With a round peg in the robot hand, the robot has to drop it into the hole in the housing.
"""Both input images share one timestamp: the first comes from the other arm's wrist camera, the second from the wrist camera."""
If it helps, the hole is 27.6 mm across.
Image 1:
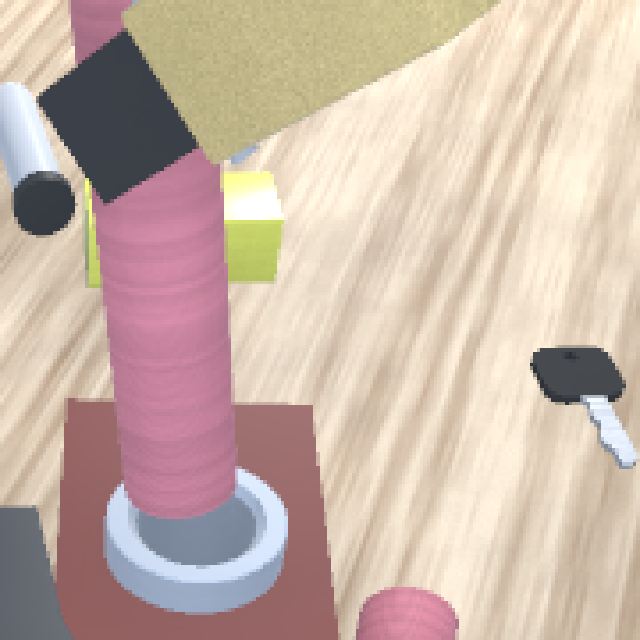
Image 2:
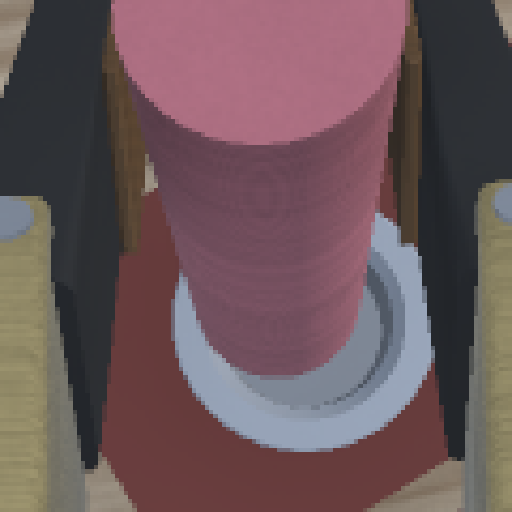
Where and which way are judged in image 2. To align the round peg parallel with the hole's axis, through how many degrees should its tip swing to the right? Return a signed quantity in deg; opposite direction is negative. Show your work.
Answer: Tip at (277, 298)
50 mm back along its center line: (271, 203)
If it were straight, that would be at (272, 269)
The difference has a component of 1.5 px to the left
At about 8.54 px/mm, that's 1.5 / 8.54 = 0.2 mm
Its rear end leans asin(0.2 / 50) = 0° that way
Final answer: 0
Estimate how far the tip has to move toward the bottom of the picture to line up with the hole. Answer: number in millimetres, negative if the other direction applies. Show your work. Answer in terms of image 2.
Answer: Tip at (277, 298), hole at (305, 320)
Gap along the axis ≈ 11.9 mm
Pushed straight in, it lands at (278, 303)
Its miss has a component of 17.6 px toward the top of the picture
Scale that way ≈ 6.32 px/mm
Offset = 17.6 / 6.32 = 2.8 mm
Final answer: 2.8
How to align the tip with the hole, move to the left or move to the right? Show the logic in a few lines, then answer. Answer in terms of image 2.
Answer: Tip at (277, 298), hole at (305, 320)
Gap along the axis ≈ 11.9 mm
Pushed straight in, it lands at (278, 303)
Its miss has a component of 27.0 px to the left
Scale that way ≈ 6.42 px/mm
Offset = 27.0 / 6.42 = 4.2 mm
Final answer: right
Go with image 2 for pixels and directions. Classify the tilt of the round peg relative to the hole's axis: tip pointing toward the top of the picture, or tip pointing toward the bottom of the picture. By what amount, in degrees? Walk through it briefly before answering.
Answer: Tip at (277, 298)
50 mm back along its center line: (271, 203)
If it were straight, that would be at (272, 269)
The difference has a component of 66.6 px toward the top of the picture
At about 8.4 px/mm, that's 66.6 / 8.4 = 7.9 mm
Its rear end leans asin(7.9 / 50) = 9° that way, so its tip points toward the bottom of the picture
Final answer: down, 9°
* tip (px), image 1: (180, 483)
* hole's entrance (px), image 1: (196, 517)
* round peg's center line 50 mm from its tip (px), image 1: (163, 279)
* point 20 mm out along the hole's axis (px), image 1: (204, 449)
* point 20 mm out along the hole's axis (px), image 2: (305, 313)
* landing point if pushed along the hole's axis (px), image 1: (176, 523)
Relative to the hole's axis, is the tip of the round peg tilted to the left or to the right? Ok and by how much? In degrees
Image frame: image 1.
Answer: right, 8°
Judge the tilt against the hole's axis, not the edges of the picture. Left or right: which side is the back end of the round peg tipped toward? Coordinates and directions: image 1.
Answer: Left
